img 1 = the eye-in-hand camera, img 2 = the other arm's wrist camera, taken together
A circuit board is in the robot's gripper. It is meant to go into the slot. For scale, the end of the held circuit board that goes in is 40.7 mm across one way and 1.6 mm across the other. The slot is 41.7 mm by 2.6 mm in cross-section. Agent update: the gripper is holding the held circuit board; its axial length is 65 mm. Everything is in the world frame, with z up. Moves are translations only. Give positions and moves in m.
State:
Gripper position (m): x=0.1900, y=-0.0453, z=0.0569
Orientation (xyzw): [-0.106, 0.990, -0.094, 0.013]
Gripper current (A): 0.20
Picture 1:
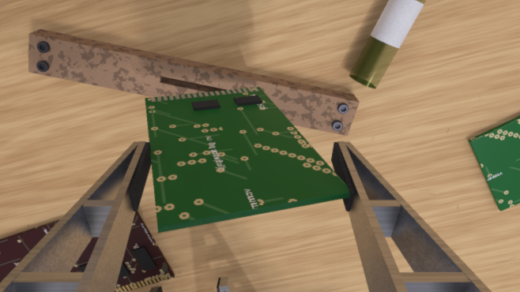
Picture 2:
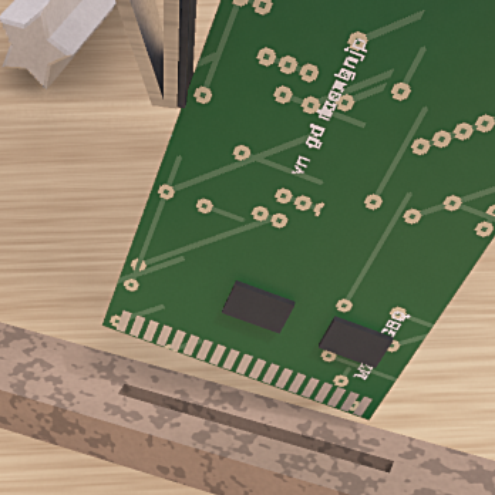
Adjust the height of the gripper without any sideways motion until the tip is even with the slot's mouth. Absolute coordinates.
x=0.1900, y=-0.0453, z=0.0484
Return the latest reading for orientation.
[-0.106, 0.990, -0.094, 0.013]
